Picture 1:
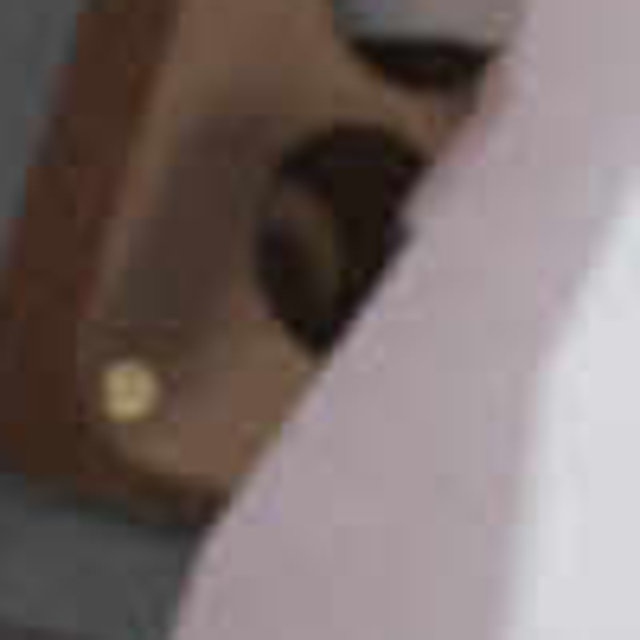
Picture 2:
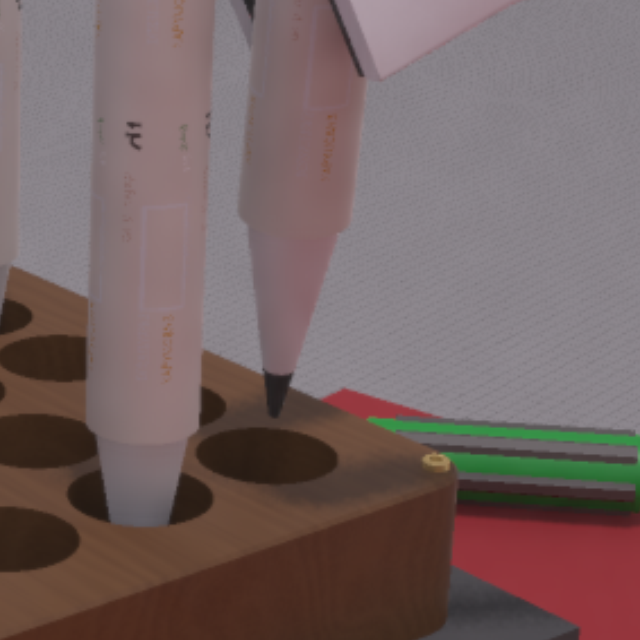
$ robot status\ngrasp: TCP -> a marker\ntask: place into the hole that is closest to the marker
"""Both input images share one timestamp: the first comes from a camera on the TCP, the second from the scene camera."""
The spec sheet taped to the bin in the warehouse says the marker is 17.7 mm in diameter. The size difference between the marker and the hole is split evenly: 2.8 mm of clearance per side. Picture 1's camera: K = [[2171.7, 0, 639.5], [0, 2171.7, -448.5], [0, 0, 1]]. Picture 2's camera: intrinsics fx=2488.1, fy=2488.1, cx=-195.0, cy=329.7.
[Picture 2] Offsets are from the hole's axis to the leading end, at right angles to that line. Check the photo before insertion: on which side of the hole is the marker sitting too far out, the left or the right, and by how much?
The right, 0.8 mm
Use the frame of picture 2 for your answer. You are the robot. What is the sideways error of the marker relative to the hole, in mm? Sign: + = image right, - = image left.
+0.8 mm
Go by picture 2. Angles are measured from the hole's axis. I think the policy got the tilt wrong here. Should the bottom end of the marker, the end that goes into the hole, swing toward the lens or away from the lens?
toward
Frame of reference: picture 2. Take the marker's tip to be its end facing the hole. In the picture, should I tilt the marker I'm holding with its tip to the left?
No
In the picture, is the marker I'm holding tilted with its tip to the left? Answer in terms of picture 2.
Yes
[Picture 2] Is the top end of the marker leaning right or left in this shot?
Right.
